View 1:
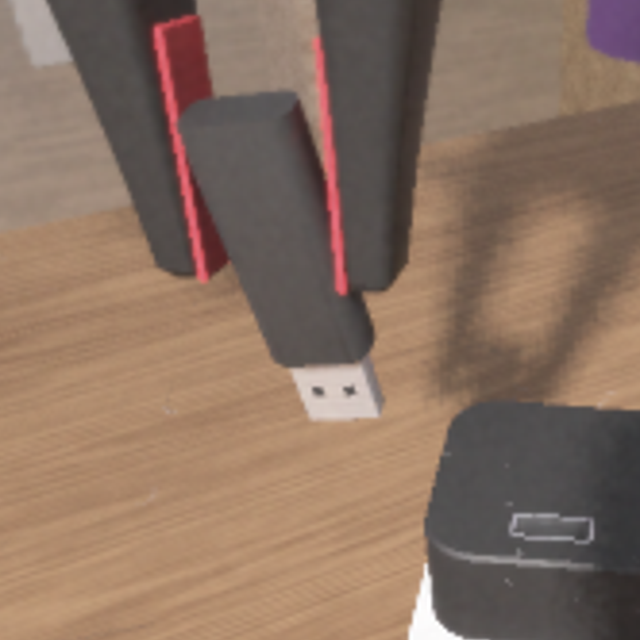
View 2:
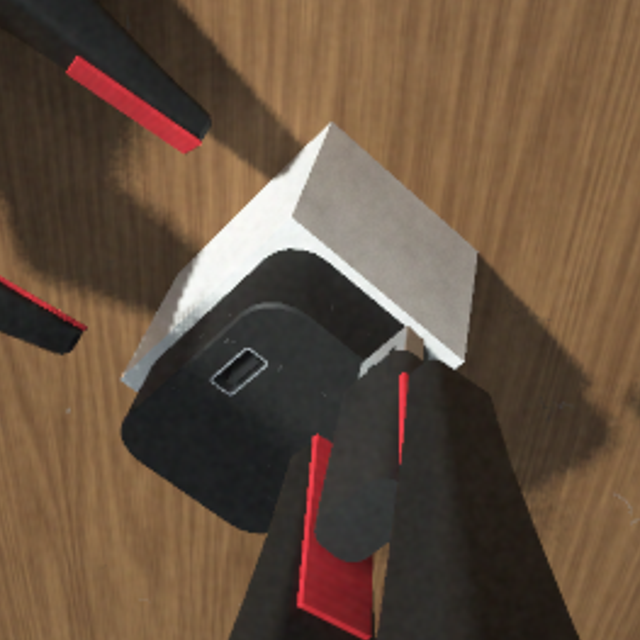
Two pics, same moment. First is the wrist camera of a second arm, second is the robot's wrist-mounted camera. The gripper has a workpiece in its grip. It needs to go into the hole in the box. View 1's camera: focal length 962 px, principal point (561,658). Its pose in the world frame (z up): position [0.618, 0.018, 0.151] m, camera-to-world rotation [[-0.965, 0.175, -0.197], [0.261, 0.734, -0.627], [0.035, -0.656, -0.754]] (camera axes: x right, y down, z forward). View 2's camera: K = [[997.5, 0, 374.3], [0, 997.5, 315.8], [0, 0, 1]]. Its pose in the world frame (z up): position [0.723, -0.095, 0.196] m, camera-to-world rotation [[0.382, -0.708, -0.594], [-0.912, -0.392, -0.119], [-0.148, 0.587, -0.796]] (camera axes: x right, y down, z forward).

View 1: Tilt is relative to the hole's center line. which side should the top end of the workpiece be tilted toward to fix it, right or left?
right
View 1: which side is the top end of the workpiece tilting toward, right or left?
left
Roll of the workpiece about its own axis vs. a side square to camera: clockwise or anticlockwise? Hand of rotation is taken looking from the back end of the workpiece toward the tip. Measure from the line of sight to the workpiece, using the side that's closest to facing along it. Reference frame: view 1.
clockwise
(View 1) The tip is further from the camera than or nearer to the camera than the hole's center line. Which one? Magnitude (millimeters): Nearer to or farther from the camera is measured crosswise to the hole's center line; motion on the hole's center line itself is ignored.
further, 18.9 mm
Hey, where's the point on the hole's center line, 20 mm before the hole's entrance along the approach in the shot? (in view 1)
(555,426)
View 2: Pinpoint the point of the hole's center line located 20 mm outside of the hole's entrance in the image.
(211,439)
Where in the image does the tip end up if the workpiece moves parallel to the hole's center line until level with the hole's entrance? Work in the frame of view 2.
(400,315)
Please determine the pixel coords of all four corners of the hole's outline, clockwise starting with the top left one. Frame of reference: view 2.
(211,380), (247,348), (267,363), (230,394)
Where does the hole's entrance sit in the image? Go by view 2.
(238,371)
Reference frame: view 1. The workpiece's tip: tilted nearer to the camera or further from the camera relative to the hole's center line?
further
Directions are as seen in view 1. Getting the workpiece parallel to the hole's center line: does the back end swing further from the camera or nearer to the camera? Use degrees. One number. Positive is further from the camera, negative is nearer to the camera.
2
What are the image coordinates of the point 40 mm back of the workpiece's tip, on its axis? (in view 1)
(258,169)
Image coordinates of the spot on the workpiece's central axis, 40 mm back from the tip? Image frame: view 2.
(372,487)
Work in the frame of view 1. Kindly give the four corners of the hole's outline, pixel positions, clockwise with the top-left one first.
(515,514), (590,520), (588,540), (512,534)
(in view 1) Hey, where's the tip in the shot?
(348,411)
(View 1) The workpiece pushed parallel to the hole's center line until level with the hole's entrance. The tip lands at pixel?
(356,465)
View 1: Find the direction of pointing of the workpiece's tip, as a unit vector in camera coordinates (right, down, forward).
[0.13, 0.61, 0.78]
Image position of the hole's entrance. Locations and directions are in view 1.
(551,527)
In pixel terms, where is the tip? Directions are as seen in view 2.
(392,352)
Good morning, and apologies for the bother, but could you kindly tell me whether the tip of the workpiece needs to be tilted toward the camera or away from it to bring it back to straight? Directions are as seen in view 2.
Toward
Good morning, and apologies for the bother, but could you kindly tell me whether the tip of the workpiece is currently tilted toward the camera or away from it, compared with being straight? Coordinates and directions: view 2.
Away
